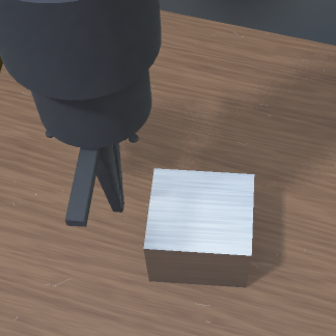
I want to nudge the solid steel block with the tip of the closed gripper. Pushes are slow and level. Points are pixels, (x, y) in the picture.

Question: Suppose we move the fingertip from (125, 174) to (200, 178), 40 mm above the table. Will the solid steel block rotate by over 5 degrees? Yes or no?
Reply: Yes
